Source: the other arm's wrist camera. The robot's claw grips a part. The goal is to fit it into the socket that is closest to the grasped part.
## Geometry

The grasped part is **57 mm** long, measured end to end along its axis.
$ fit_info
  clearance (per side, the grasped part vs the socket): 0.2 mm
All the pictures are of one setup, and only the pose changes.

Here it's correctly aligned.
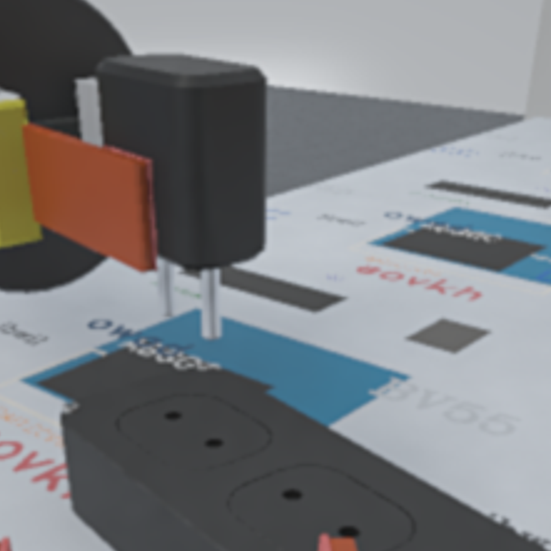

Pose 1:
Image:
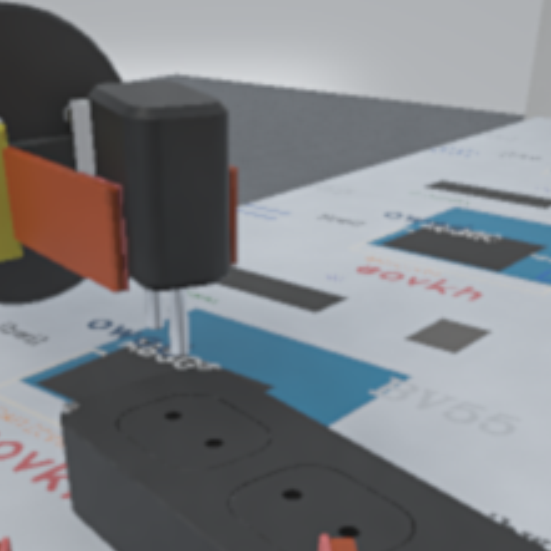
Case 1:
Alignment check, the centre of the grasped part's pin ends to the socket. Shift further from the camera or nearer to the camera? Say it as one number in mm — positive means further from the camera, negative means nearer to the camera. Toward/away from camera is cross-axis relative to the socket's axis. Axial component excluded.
-6.9
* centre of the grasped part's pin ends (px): (167, 340)

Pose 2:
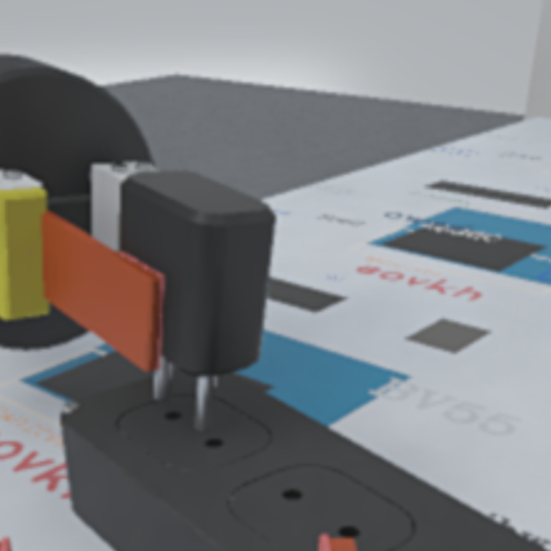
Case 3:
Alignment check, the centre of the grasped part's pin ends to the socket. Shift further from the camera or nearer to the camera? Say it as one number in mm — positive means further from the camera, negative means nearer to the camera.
-4.7
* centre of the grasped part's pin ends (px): (181, 413)
